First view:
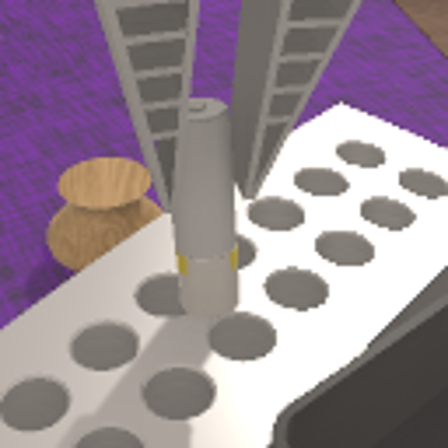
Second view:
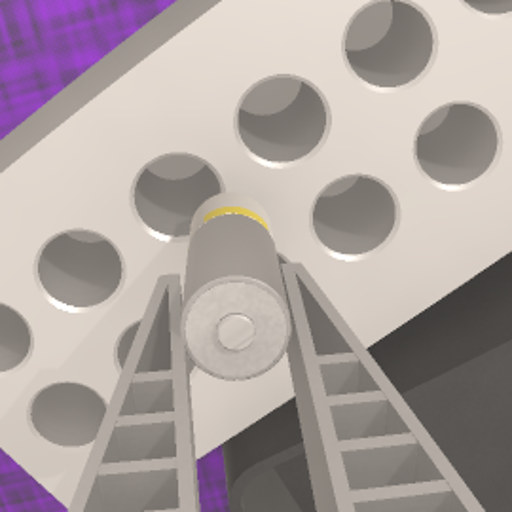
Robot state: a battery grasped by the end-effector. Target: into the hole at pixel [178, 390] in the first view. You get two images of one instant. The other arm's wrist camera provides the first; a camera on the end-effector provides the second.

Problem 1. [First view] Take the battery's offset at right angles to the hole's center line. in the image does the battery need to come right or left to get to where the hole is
left

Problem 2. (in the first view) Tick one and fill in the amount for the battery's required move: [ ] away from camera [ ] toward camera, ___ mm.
Toward camera, 28.2 mm

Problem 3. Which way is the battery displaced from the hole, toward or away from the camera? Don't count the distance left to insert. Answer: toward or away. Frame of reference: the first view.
away

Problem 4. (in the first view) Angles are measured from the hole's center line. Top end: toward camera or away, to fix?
toward

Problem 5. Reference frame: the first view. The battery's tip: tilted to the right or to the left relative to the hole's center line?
right
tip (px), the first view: [210, 300]
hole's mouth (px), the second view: [157, 355]
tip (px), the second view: [230, 231]
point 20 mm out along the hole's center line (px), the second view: [158, 414]
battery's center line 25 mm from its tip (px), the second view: [232, 272]
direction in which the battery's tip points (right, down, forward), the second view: [-0.01, -0.35, 0.94]
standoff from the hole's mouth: 0.12 cm
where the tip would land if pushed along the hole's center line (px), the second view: [230, 228]
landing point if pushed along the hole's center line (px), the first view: [210, 304]

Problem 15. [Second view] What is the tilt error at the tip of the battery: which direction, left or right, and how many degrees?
Right, 3°

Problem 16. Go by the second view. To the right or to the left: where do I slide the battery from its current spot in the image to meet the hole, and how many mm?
To the left, 15.2 mm

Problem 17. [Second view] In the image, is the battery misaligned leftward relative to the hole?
No

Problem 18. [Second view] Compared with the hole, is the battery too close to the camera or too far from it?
Too close
